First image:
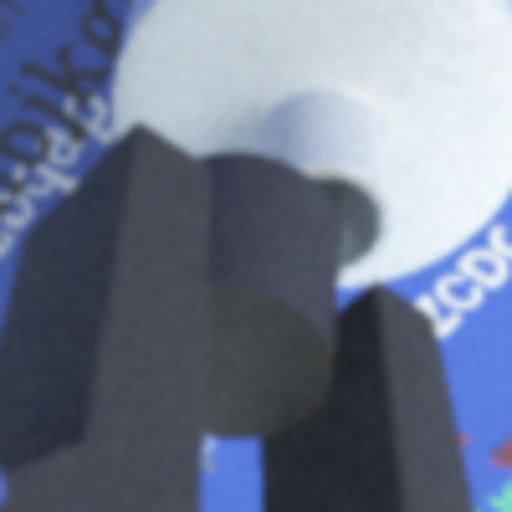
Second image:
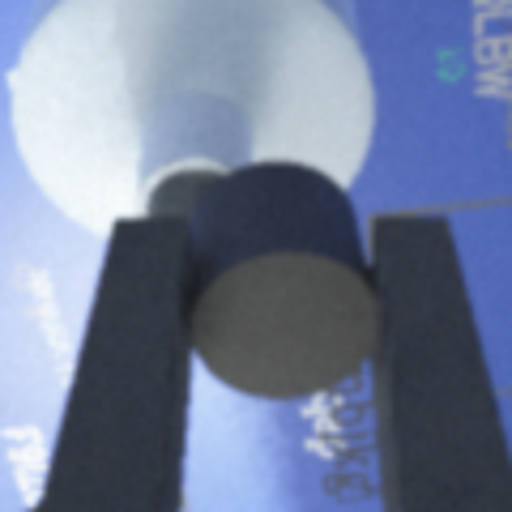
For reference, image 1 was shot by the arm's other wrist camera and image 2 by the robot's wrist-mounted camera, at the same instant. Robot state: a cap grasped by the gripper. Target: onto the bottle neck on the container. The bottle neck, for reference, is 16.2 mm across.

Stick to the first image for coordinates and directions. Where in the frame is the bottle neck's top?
(323, 224)
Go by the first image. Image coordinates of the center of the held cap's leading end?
(242, 229)
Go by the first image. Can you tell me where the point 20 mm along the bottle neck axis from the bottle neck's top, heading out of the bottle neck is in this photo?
(325, 343)
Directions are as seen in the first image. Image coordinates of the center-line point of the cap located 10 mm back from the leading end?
(232, 294)
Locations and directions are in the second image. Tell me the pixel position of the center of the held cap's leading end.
(274, 230)
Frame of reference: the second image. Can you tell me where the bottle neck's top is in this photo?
(196, 208)
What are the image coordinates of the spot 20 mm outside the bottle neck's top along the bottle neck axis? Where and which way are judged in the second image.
(197, 312)
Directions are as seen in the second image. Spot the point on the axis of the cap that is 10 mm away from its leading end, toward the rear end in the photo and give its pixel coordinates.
(279, 277)
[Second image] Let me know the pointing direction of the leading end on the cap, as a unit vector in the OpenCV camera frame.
[-0.10, -0.56, 0.82]
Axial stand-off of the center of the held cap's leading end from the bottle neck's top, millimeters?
7.8 mm
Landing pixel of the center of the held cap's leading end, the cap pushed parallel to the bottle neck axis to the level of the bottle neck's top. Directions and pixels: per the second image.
(271, 193)
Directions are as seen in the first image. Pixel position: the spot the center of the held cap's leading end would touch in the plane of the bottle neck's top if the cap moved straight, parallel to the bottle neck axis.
(245, 187)
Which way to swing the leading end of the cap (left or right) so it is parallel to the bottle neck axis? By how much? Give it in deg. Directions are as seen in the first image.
left, 4°
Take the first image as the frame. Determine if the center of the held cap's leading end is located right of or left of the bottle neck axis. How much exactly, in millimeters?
left, 8.8 mm
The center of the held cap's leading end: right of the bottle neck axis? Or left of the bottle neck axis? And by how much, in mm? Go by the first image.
left, 8.8 mm
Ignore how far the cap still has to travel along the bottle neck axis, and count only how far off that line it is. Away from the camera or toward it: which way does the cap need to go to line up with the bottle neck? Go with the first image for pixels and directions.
away
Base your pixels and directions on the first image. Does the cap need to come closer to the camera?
No.
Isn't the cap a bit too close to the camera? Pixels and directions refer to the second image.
Yes
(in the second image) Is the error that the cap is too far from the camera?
No
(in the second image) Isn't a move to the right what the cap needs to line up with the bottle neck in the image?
No
